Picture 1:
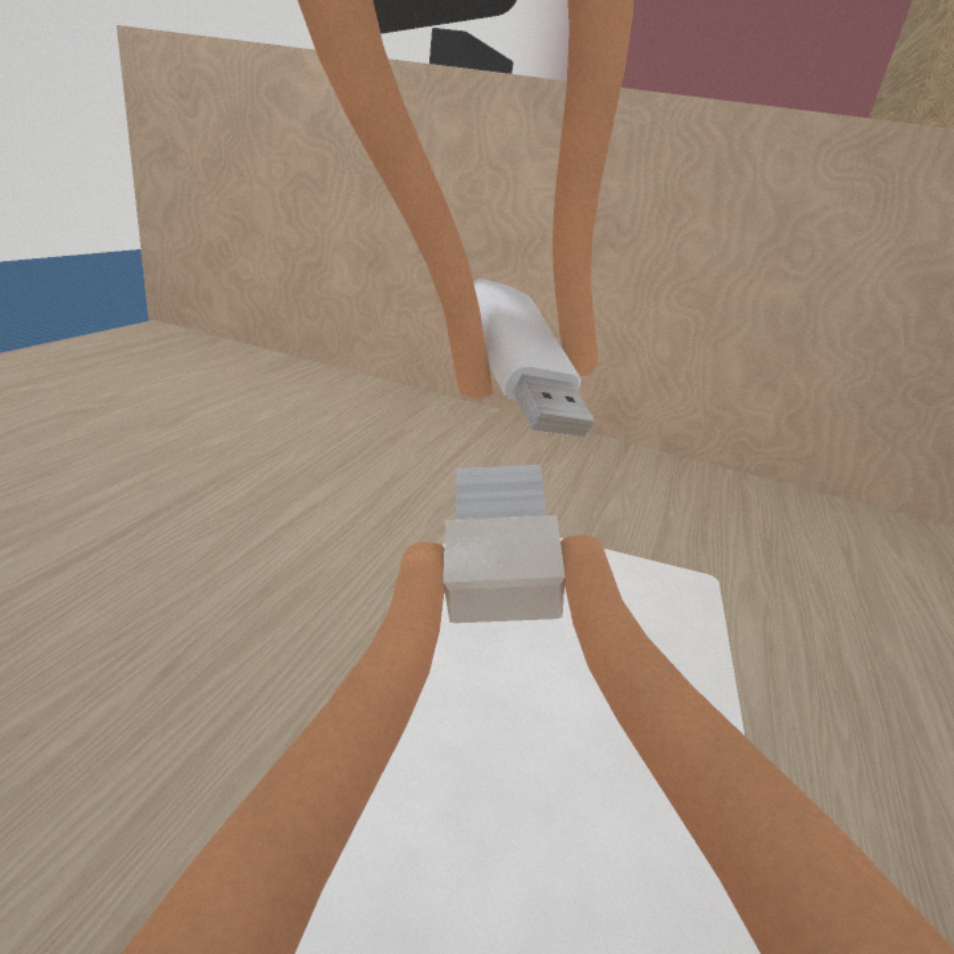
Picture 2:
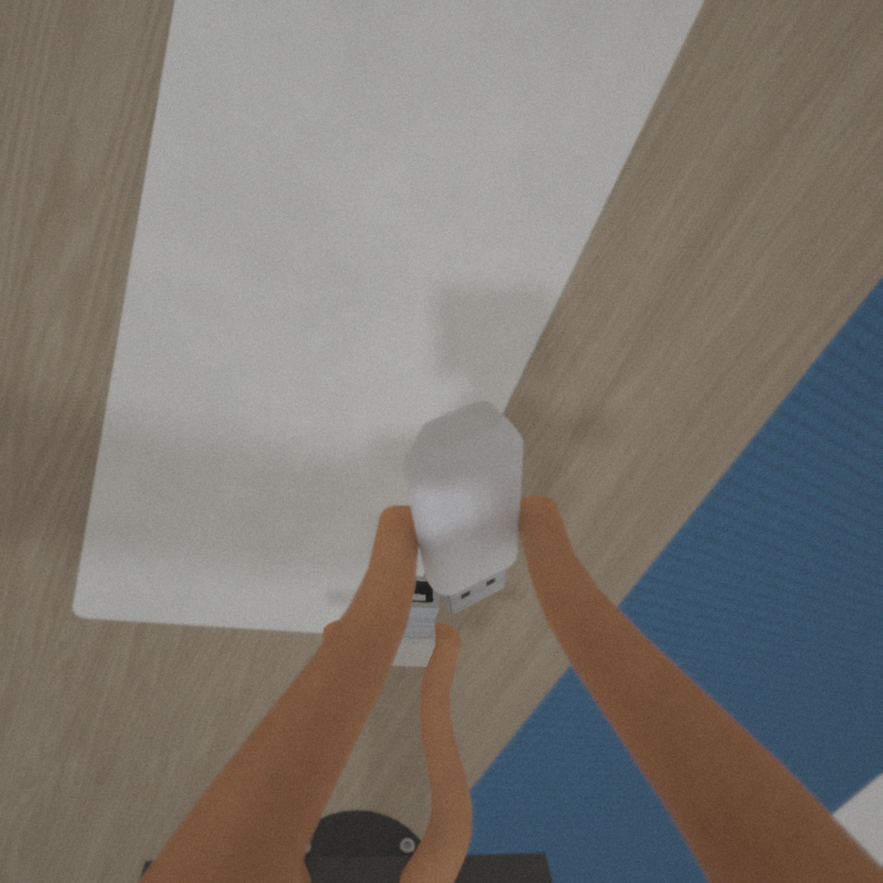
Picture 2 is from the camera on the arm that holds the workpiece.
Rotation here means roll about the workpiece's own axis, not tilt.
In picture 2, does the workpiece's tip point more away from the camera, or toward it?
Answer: Away
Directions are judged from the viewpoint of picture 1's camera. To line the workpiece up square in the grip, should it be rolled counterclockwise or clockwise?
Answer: Counterclockwise
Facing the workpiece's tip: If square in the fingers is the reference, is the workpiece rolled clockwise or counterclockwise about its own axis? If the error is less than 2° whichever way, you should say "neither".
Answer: Clockwise
